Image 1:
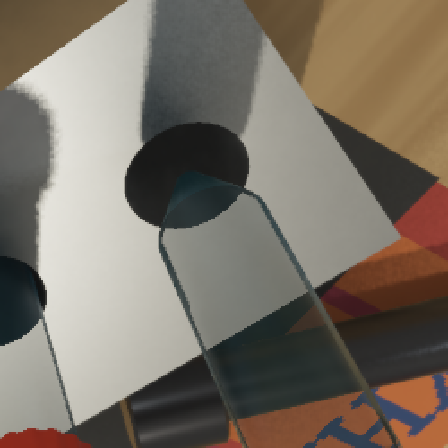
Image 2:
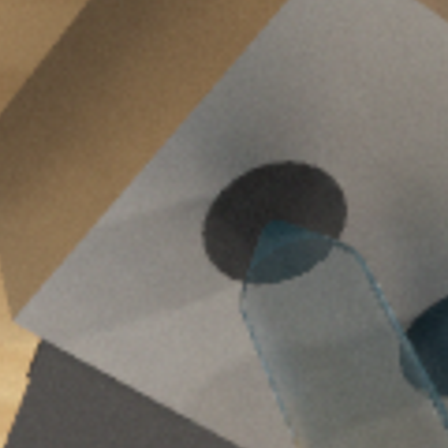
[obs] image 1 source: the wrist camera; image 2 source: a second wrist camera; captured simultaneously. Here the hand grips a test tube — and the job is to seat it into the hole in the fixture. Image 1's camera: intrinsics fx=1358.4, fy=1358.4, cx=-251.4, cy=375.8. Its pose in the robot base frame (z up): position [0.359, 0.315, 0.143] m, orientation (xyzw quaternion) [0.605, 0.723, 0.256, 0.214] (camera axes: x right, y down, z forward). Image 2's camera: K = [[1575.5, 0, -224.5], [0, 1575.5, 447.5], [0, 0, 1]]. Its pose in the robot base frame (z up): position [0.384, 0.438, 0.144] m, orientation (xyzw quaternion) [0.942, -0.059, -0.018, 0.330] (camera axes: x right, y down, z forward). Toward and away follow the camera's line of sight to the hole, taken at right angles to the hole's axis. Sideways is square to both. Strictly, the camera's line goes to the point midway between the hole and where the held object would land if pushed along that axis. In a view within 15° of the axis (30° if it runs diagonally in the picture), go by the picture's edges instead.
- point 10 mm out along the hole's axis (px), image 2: x=307, y=291
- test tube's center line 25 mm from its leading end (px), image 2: x=365, y=421
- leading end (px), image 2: x=276, y=233
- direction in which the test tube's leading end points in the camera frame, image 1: [0.00, -0.63, 0.78]
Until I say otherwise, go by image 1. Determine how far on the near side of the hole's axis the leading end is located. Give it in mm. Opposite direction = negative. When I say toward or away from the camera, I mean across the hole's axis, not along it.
+0.2
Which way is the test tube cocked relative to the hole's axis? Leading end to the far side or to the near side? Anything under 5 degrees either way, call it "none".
none
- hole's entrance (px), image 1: x=186, y=177
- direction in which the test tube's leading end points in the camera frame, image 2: [0.00, -0.63, 0.78]
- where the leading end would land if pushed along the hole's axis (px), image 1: x=186, y=175
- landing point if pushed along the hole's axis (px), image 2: x=272, y=225
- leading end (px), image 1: x=189, y=182
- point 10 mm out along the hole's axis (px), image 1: x=214, y=235
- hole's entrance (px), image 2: x=274, y=224
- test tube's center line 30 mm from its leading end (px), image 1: x=288, y=383
